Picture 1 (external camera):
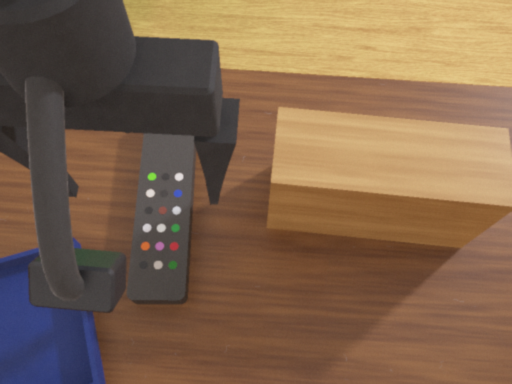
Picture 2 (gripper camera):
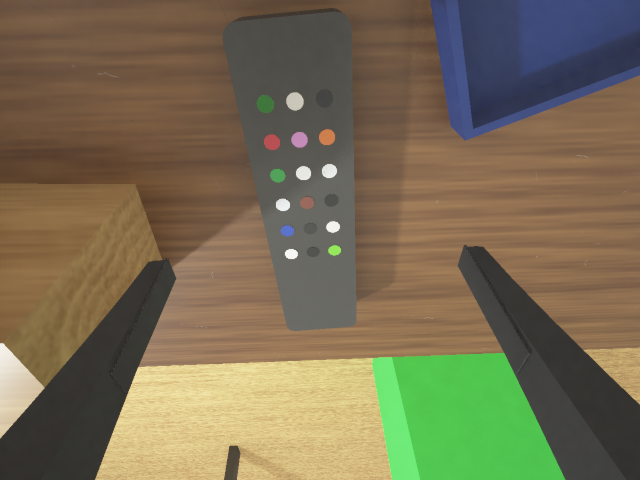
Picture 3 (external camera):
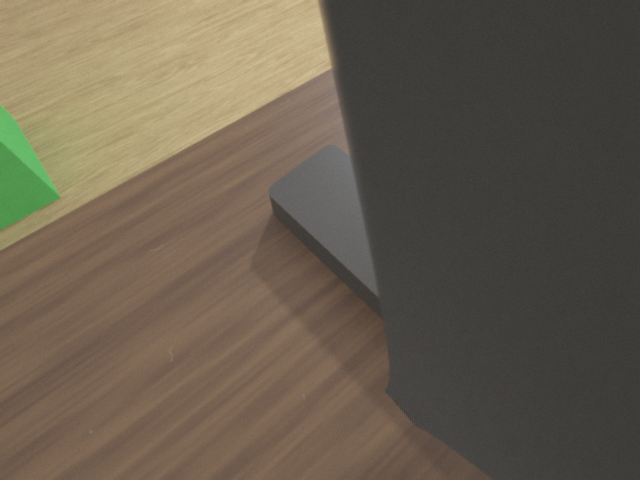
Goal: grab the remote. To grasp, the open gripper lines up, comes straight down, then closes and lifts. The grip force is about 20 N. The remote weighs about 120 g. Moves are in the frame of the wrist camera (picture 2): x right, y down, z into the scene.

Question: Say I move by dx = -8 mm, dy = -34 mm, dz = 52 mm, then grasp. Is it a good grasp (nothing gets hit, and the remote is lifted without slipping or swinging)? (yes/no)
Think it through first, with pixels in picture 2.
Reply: Open fingertips: (202, 190) and (401, 182)
Their height above the table: 11 mm
Way in: clear.
The fingers overlap it by 8 mm from their tips.
Width at the pads: 46 mm
Once gripped, the pads press on it head-on.
Weight: about 120 g
Center of mass: (309, 212), 16 mm horizontally from the middle of where it's gripped
The pads can hold that.
Answer: yes

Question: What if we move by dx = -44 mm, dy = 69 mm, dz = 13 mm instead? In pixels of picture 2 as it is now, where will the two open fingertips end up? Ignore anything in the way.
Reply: (74, 444) and (333, 431)

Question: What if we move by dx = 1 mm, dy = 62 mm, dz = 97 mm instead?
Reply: (241, 352) and (398, 344)

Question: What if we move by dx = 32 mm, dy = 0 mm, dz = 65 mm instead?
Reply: (284, 258) and (468, 249)

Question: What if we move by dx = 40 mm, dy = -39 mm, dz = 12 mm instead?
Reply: (292, 162) and (551, 151)
